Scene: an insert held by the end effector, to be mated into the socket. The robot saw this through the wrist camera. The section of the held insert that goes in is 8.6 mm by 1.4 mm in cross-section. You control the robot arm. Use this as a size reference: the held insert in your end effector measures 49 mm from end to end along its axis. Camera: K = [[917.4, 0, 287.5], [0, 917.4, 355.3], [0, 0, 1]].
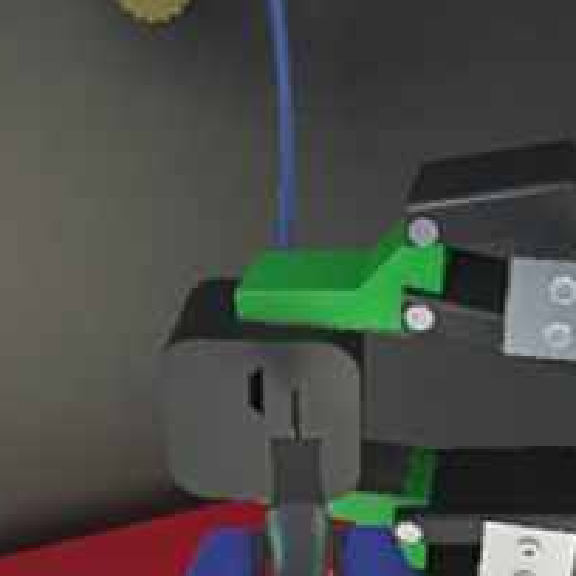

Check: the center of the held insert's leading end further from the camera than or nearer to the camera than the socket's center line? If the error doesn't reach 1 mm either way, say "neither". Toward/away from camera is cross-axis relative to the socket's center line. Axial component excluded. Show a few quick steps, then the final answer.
Leading end at (295, 408), socket at (256, 392)
Gap along the axis ≈ 5.6 mm
Pushed straight in, it lands at (298, 390)
Its miss has a component of 11.0 px nearer to the camera
Scale that way ≈ 4.75 px/mm
Offset = 11.0 / 4.75 = 2.3 mm
So: nearer
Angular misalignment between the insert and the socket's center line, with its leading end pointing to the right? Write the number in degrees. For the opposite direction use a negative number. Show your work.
Leading end at (295, 408)
30 mm back along its center line: (298, 524)
If it were straight, that would be at (274, 526)
The difference has a component of 23.1 px to the right
At about 7.07 px/mm, that's 23.1 / 7.07 = 3.3 mm
Its back end leans asin(3.3 / 30) = 6° that way, so its leading end points to the left
So: -6
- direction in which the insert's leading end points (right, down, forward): [-0.01, -0.50, 0.87]
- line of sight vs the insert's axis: 33°
